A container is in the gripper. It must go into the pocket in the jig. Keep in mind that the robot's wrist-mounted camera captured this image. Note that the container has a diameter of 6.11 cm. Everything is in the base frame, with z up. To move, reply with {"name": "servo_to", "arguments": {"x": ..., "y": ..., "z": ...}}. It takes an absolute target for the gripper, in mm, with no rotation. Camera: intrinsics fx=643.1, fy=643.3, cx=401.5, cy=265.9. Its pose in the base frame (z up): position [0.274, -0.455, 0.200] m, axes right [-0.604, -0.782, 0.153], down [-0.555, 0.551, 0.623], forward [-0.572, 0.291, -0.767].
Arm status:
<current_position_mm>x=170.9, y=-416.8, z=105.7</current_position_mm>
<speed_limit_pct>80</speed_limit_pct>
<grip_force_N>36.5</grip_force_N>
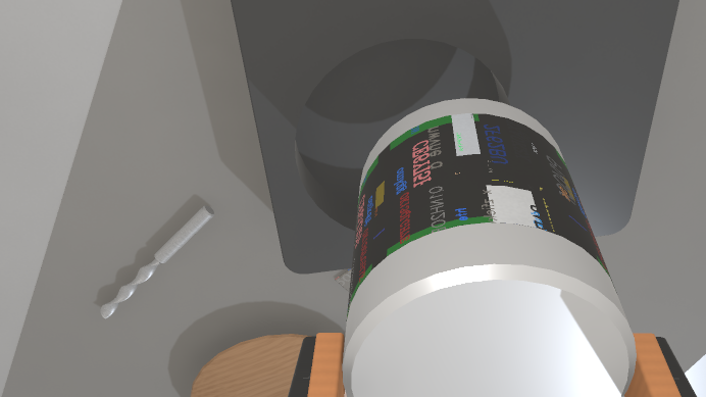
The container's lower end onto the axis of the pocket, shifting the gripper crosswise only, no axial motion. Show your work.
Now at x=170.9, y=-416.8, z=105.7
Move by x=14.3, y=7.1, z=0.0
x: 170.9 + 14.3 = 185.2
y: -416.8 + 7.1 = -409.7
z: 105.7 + 0.0 = 105.7
Final answer: {"name": "servo_to", "arguments": {"x": 185.2, "y": -409.7, "z": 105.7}}
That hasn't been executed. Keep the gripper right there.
{"name": "servo_to", "arguments": {"x": 170.9, "y": -416.8, "z": 105.7}}
